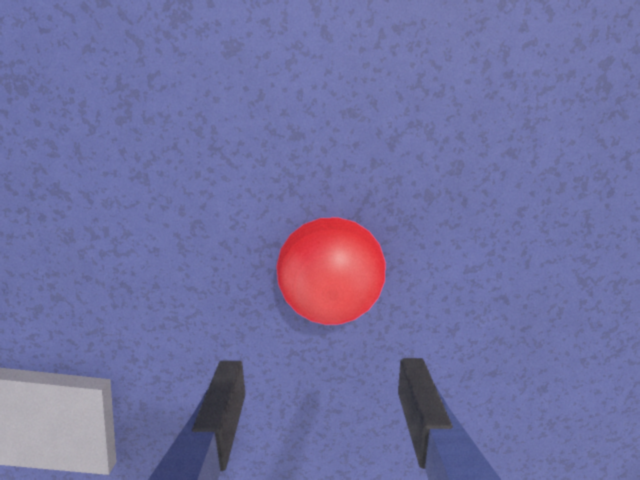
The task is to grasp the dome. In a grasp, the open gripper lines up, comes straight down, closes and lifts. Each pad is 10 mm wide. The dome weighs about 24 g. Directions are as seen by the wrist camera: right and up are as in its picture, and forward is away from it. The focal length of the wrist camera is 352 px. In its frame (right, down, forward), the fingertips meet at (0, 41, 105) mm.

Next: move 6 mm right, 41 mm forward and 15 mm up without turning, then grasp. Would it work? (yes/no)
no

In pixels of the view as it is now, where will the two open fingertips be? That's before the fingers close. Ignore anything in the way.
(280, 302) and (390, 301)

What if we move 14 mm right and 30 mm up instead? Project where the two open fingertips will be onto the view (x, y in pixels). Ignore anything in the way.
(290, 278) and (444, 276)

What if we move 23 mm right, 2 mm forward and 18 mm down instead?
(321, 434) and (472, 432)

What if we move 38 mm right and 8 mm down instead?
(372, 406) and (526, 404)

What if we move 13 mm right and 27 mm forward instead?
(295, 349) and (418, 348)
